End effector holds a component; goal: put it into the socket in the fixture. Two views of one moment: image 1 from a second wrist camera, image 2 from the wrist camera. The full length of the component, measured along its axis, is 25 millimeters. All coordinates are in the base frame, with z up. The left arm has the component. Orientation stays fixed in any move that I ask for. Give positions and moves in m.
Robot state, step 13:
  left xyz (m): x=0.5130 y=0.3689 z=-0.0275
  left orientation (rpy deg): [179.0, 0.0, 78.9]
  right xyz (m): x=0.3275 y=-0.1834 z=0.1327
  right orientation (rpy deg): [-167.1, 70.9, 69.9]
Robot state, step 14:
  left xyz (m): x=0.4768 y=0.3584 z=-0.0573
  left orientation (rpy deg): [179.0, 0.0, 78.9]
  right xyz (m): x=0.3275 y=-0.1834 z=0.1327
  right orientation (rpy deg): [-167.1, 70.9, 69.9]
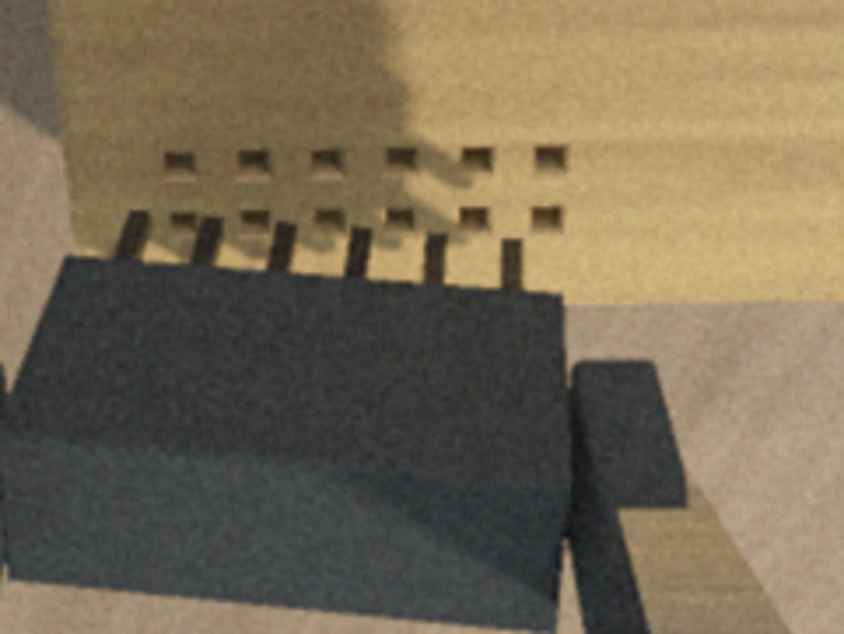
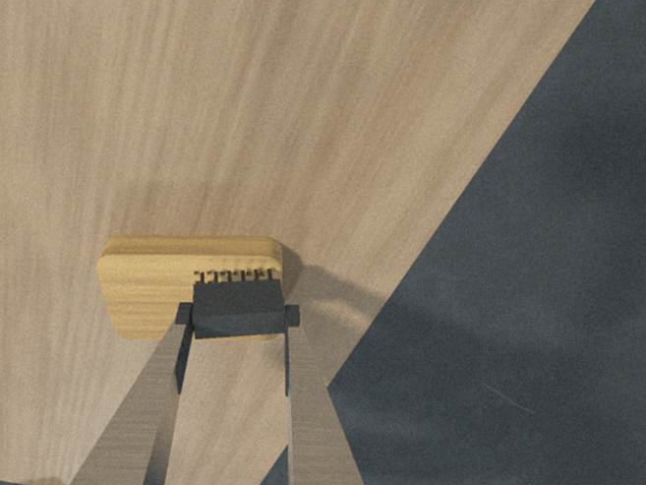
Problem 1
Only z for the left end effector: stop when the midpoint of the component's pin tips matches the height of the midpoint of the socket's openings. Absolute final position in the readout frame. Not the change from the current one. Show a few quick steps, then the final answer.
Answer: Now at x=0.4768 y=0.3584 z=-0.0573
Move by x=0.0000 y=0.0000 z=-0.0030
x: 0.4768 + 0.0000 = 0.4768
y: 0.3584 + 0.0000 = 0.3584
z: -0.0573 - 0.0030 = -0.0603
Answer: x=0.4768 y=0.3584 z=-0.0603
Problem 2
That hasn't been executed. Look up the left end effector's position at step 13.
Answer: x=0.5130 y=0.3689 z=-0.0275
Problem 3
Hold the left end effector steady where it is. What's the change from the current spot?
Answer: x=0.0000 y=0.0000 z=0.0000
